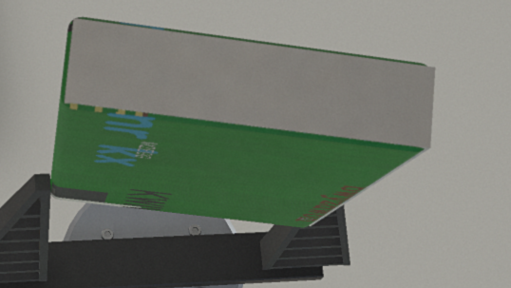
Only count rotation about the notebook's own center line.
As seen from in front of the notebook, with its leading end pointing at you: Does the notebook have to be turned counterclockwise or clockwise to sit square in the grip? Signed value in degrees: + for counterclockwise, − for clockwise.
9
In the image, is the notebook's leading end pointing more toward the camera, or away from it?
toward
